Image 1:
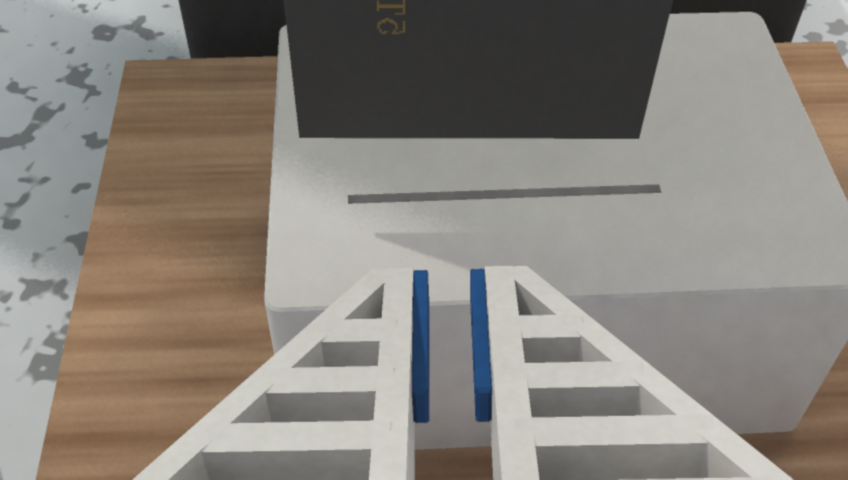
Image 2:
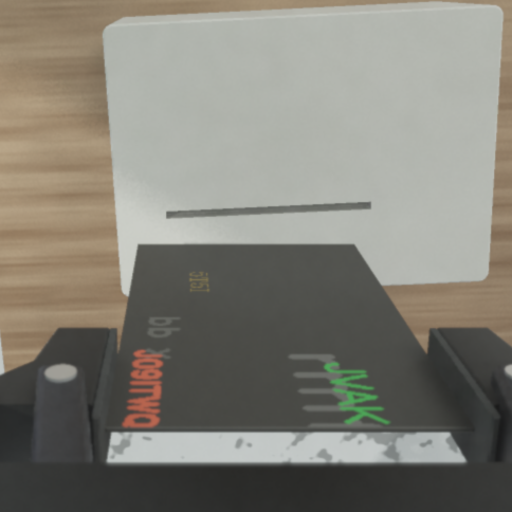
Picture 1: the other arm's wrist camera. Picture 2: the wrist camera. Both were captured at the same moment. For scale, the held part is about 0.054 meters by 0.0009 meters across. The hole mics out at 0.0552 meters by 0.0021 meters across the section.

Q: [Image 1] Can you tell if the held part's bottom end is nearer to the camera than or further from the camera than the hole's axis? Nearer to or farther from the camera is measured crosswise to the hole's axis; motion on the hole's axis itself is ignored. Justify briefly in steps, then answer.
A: Image 1: tip at (469, 137), hole at (505, 193)
Image 2: tip at (245, 245), hole at (268, 210)
Let g be the gap along the axis, d the offset away from image 1's camera, and s the offset to the right in image 1
s ≈ -6.8 mm
In image 1 it looks 8.3 mm out along the axis: 0.69 g + 0.72 d + 0.02 s = 8.3
In image 2 it looks 6.3 mm out along the axis: 0.29 g - 0.85 d + 0.45 s = 6.3
Solving: g = 17.5 mm, d = -5.0 mm
=> nearer
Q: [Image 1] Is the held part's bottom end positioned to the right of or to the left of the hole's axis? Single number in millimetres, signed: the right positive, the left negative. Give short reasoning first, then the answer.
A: Tip at (469, 137), hole at (505, 193)
Gap along the axis ≈ 17.5 mm
Pushed straight in, it lands at (464, 211)
Its miss has a component of 38.9 px to the left
Scale that way ≈ 5.76 px/mm
Offset = 38.9 / 5.76 = 6.8 mm
=> -6.8
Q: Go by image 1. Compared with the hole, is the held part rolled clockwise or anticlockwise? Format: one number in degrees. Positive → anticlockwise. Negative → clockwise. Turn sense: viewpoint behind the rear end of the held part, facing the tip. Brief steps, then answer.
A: Across its tip, its midline runs from (308, 137) to (629, 137)
Matched to the hole, that would run from (307, 142) to (628, 132)
So it's rolled about 3° clockwise
=> -3
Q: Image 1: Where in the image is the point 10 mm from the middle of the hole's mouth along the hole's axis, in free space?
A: (509, 152)
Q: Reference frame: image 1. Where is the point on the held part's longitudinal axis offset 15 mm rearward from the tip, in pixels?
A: (474, 63)
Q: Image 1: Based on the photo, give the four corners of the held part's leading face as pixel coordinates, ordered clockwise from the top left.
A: (308, 135), (629, 135), (630, 139), (308, 139)
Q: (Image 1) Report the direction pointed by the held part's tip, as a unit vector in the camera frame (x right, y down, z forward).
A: [-0.02, 0.65, 0.76]
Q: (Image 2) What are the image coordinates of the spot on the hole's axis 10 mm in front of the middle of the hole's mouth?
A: (272, 220)
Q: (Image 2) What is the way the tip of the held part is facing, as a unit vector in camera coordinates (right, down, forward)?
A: [0.00, -0.27, 0.96]
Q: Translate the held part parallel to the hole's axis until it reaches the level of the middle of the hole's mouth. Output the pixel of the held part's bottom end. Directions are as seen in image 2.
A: (241, 225)
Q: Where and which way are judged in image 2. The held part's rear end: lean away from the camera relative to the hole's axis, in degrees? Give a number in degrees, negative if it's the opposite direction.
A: 0
